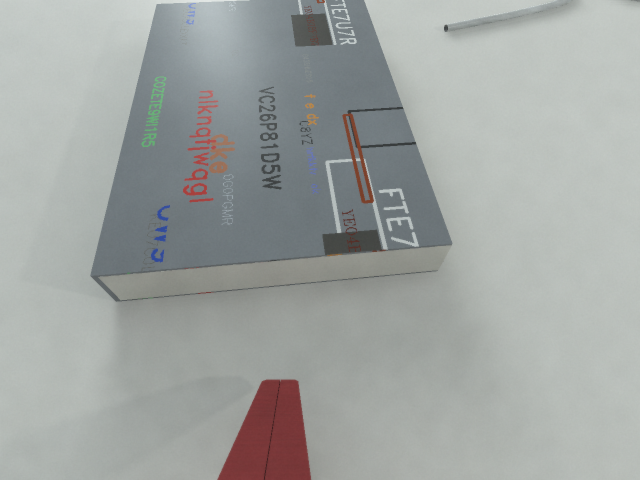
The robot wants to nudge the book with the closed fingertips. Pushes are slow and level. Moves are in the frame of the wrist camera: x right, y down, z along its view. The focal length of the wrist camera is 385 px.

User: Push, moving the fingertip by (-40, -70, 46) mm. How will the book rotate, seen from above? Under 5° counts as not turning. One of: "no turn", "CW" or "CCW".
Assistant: CW
